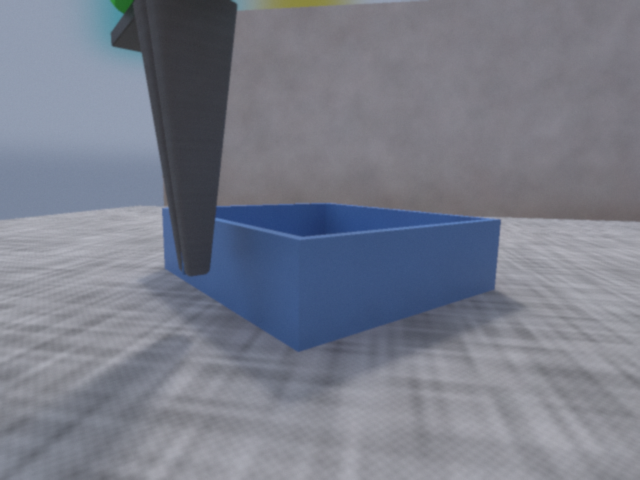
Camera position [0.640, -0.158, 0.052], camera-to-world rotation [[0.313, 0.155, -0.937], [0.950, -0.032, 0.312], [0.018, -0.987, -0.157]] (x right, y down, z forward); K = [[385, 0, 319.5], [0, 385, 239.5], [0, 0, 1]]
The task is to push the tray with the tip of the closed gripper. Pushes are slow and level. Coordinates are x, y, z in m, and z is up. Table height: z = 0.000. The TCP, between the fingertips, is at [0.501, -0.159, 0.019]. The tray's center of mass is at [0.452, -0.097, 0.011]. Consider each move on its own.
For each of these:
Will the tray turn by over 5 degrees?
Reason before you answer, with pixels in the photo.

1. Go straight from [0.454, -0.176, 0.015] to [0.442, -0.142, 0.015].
Center of mass: [317, 257]
Path: [153, 258] to [227, 250]
Looking along the push, its line passes 0.024 m left of the center of mass.
Pushing on the left turns it clockwise.
Answer: Yes

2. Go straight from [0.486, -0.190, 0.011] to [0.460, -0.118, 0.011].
Center of mass: [317, 257]
Path: [103, 288] to [282, 263]
Looking along the push, its line passes 0.001 m right of the center of mass.
That leaves almost no lever to turn it.
Answer: No

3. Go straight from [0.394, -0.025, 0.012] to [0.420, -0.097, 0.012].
Center of mass: [317, 257]
Path: [388, 236] to [302, 246]
Looking along the push, its line passes 0.030 m right of the center of mass.
Pushing on the right turns it counterclockwise.
Answer: Yes
